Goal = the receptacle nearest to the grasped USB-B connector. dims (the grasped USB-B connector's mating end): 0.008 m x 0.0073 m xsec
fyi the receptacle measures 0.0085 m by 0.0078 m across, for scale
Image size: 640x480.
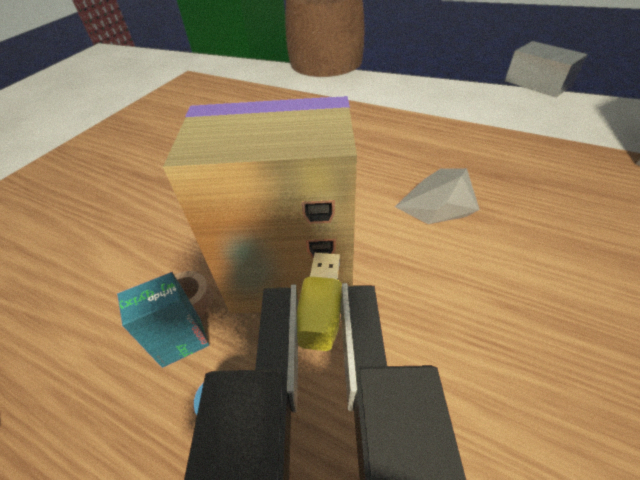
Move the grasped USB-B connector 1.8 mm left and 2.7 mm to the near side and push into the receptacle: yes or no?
No. That move goes the wrong way. Swing the grasped USB-B connector's tail end 8° right and 8° to the far side, pivoting on its tip. Twist it 2° counterclockwise, as seen from its tail end. Shift the grasped USB-B connector 1.8 mm left and 2.7 mm to the far side. Then push it straight in.
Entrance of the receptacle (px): (321, 248)
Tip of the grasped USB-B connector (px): (327, 261)
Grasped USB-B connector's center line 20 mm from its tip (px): (319, 309)
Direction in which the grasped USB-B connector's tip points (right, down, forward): [0.13, -0.65, 0.75]
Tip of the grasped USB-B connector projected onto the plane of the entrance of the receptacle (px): (326, 243)
